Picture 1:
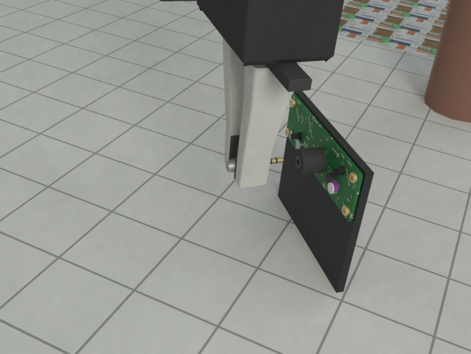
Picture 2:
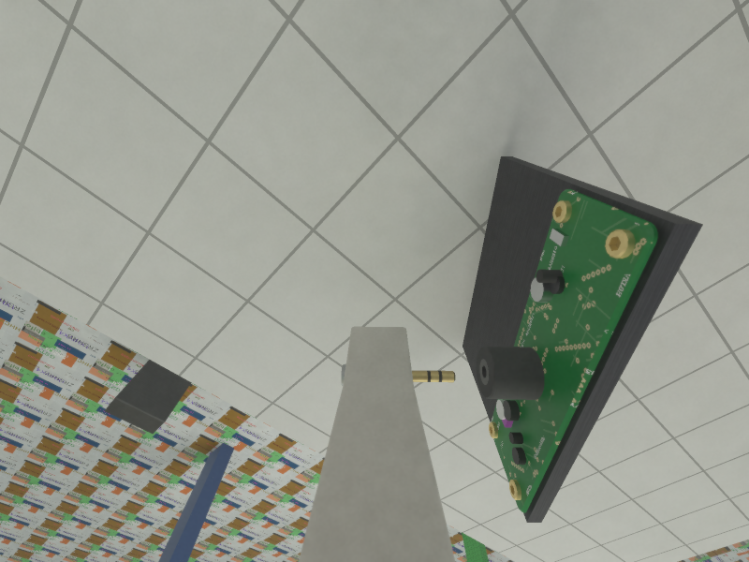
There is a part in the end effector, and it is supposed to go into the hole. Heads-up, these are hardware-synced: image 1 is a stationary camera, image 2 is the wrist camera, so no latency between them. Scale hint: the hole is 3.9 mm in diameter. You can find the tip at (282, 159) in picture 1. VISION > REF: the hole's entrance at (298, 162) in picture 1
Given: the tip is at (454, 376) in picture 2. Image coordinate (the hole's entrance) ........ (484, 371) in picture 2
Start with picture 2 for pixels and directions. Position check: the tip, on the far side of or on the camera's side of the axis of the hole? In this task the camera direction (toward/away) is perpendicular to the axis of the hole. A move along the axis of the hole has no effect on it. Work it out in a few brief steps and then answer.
Picture 2: tip at (454, 376), hole at (484, 371)
Picture 1: tip at (282, 159), hole at (298, 162)
Let g be the gap along the axis, d the offset away from picture 2's camera, and s the offset downward in picture 2
s ≈ 1.6 mm
In picture 2 it looks 9.0 mm out along the axis: 0.94 g + 0.33 d = 9.0
In picture 1 it looks -2.3 mm across the axis (down is positive): 0.98 d - 0.19 s = -2.3
Solving: g = 10.3 mm, d = -2.0 mm
Final answer: Camera's side
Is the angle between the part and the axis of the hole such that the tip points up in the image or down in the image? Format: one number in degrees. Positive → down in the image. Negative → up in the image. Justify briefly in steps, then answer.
Tip at (454, 376)
30 mm back along its center line: (359, 375)
If it were straight, that would be at (359, 374)
The difference has a component of 0.8 px down in the image
At about 3.33 px/mm, that's 0.8 / 3.33 = 0.2 mm
Its rear end leans asin(0.2 / 30) = 0° that way
Final answer: 0
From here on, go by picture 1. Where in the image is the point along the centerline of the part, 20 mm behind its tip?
(251, 163)
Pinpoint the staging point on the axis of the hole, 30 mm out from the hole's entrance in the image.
(251, 166)
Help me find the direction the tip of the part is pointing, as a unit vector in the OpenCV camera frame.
[0.95, -0.12, 0.30]
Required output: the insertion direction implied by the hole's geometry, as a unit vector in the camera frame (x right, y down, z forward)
[0.95, -0.09, 0.29]
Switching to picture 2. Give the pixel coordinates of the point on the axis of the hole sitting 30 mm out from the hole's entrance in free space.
(391, 369)
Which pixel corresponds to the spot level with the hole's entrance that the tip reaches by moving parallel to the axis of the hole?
(487, 377)
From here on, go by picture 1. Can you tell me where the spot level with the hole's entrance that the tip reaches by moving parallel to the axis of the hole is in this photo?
(298, 158)
